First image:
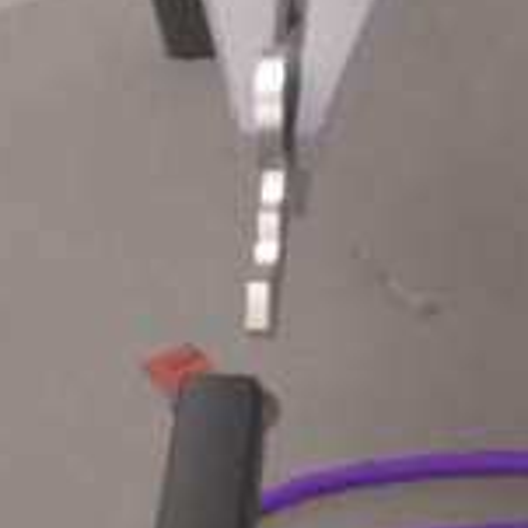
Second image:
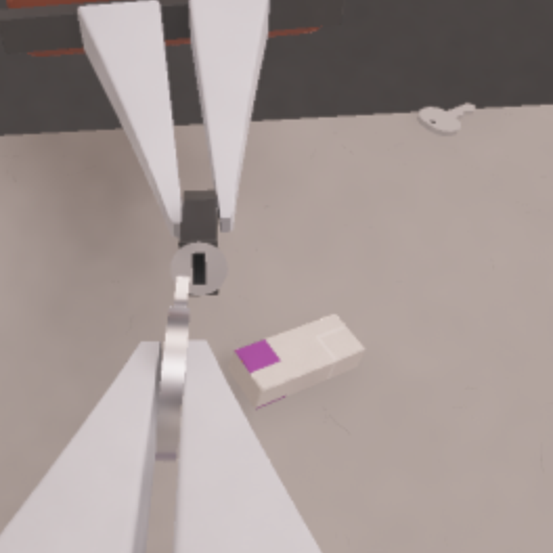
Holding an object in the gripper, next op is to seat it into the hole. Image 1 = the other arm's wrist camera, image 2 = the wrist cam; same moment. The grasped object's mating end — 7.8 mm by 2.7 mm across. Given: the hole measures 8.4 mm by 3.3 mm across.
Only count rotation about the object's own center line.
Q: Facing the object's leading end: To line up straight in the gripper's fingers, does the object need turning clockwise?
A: Yes

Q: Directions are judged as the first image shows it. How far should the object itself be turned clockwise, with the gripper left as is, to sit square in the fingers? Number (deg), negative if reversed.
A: 6

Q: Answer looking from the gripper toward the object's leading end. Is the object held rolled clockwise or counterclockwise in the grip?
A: Clockwise

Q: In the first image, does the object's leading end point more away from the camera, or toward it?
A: Toward
